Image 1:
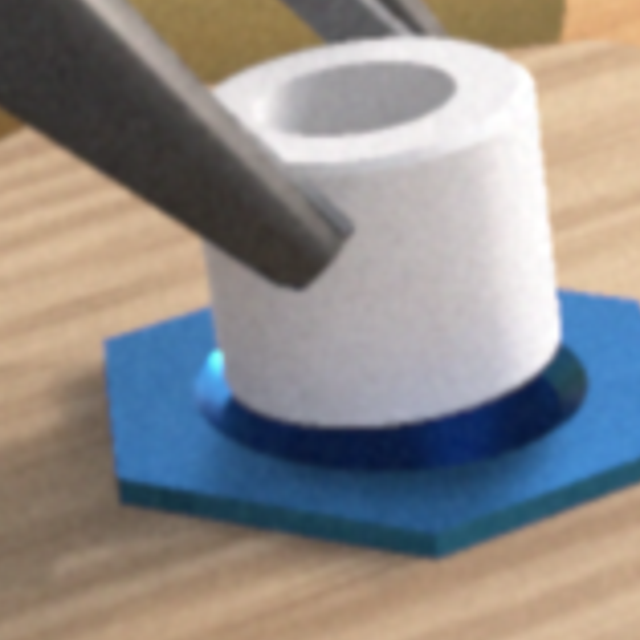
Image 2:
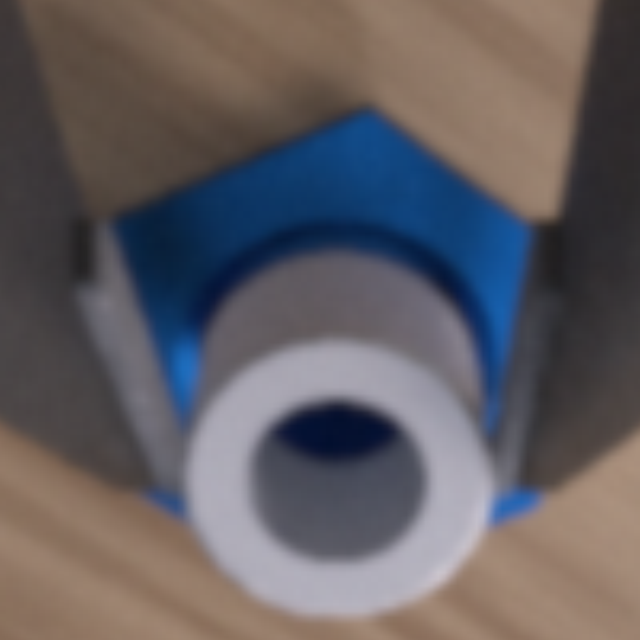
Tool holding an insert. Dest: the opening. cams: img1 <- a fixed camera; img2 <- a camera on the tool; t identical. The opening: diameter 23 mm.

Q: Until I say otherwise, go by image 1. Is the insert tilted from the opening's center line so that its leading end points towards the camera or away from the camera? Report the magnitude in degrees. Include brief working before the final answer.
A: Leading end at [389, 348]
10 mm back along its center line: [371, 212]
If it were straight, that would be at [385, 210]
The difference has a component of 0.8 px towards the camera
At about 5.68 px/mm, that's 0.8 / 5.68 = 0.1 mm
Its back end leans asin(0.1 / 10) = 1° that way, so its leading end points away from the camera
Answer: away, 1 degree

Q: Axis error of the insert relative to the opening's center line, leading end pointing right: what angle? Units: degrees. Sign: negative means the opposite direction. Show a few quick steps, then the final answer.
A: Leading end at [389, 348]
10 mm back along its center line: [371, 212]
If it were straight, that would be at [385, 210]
The difference has a component of 14.9 px left
At about 15.25 px/mm, that's 14.9 / 15.25 = 1.0 mm
Its back end leans asin(1.0 / 10) = 6° that way, so its leading end points right
Answer: +6
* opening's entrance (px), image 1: [390, 384]
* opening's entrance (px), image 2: [337, 374]
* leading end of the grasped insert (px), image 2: [337, 389]
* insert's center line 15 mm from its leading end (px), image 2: [337, 465]
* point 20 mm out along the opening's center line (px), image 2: [348, 497]
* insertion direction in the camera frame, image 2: [-0.06, -0.57, 0.82]
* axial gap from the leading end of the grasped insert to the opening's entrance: 2.7 mm
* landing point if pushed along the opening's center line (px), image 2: [336, 374]
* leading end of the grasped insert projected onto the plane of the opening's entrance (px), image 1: [390, 384]
